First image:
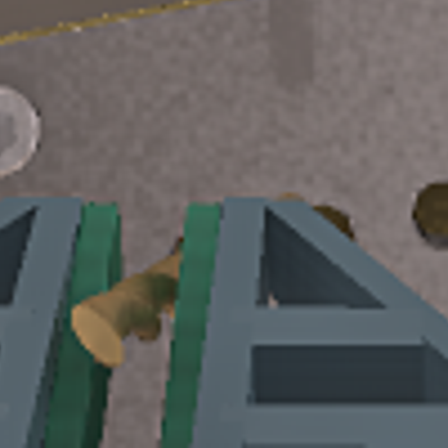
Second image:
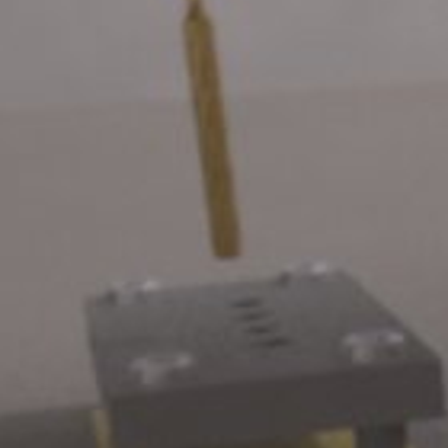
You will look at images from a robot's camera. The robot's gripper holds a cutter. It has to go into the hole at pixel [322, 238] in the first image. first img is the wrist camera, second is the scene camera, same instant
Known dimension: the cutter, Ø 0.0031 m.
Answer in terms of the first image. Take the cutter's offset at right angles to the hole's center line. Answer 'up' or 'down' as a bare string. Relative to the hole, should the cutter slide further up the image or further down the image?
down
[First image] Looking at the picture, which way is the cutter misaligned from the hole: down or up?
Up
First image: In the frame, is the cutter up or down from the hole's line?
It's up from the line in the frame.
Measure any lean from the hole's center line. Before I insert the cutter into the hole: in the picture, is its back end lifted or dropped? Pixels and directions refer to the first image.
Lifted
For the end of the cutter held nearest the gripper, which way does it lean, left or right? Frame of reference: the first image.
left
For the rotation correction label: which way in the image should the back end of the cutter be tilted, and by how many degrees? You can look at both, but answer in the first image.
Right, 6°
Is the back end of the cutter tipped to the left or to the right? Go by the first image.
left
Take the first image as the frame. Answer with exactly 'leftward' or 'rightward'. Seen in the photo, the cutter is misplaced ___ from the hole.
leftward
